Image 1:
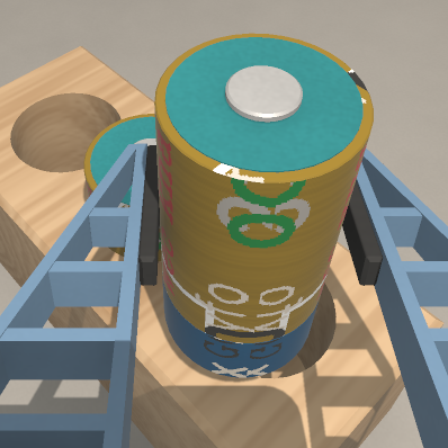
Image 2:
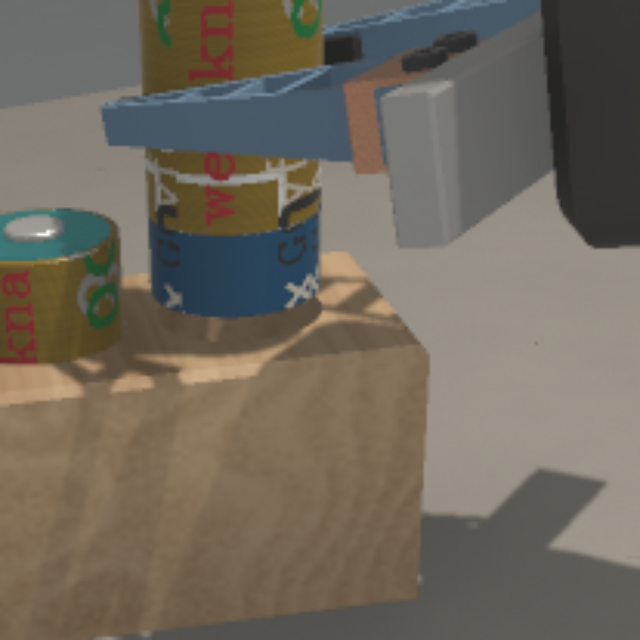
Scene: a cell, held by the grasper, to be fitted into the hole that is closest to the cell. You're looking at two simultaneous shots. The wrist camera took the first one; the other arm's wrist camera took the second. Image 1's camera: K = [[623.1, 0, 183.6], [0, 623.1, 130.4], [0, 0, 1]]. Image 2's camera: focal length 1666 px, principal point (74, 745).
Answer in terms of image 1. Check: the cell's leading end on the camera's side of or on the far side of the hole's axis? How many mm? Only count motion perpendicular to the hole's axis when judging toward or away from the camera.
Camera's side, 3.8 mm
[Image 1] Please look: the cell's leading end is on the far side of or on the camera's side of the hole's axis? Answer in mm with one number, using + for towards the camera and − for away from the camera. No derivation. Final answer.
3.8
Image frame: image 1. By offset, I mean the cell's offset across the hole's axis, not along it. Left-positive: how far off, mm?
4.8 mm
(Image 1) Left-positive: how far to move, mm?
-4.8 mm
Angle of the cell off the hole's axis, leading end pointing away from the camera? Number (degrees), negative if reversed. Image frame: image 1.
0
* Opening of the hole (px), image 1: (264, 308)
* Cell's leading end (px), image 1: (237, 305)
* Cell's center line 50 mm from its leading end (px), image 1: (263, 96)
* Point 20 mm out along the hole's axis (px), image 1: (275, 247)
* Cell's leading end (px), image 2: (235, 288)
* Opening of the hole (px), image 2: (238, 310)
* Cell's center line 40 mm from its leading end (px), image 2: (230, 11)
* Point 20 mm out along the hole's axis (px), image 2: (237, 183)
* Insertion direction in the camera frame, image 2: [0.07, 0.82, 0.57]
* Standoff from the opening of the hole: 5.8 mm
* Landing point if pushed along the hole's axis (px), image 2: (235, 324)
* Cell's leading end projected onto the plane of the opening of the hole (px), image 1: (235, 321)
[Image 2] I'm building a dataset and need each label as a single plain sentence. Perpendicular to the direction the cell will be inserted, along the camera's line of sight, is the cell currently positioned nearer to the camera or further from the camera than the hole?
It is positioned nearer to the camera.
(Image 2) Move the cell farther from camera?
Yes
